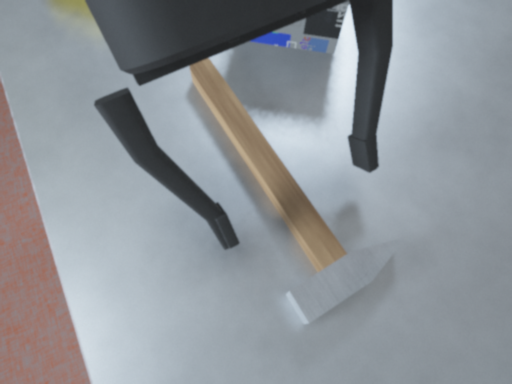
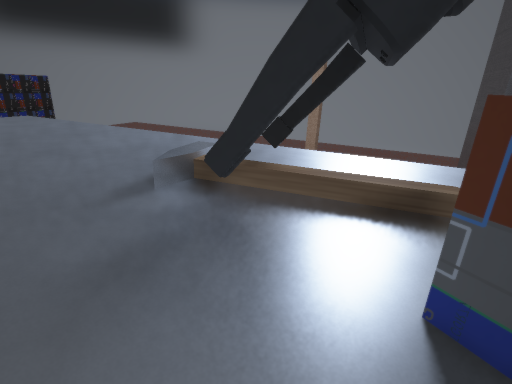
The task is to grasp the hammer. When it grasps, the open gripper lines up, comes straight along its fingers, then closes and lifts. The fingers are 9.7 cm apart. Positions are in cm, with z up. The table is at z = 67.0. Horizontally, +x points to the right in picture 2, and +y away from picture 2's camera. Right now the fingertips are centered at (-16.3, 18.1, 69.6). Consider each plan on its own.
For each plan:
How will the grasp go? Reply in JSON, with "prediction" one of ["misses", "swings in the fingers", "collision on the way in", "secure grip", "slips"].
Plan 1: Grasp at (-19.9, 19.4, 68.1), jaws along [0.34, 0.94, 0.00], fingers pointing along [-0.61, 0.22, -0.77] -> {"prediction": "secure grip"}
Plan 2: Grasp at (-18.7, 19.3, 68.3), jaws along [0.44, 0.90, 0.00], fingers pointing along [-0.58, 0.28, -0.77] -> {"prediction": "secure grip"}
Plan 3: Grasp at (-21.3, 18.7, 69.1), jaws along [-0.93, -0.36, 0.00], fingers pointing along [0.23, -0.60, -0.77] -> {"prediction": "slips"}
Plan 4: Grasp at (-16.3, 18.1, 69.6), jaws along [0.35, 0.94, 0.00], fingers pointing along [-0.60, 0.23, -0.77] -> {"prediction": "misses"}
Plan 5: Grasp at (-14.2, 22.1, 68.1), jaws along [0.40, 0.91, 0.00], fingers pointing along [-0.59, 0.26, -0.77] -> {"prediction": "collision on the way in"}
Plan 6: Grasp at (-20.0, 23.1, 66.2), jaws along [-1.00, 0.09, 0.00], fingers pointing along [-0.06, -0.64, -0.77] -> {"prediction": "collision on the way in"}
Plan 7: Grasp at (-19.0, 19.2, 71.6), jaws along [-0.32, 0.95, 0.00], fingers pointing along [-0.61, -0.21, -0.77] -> {"prediction": "misses"}
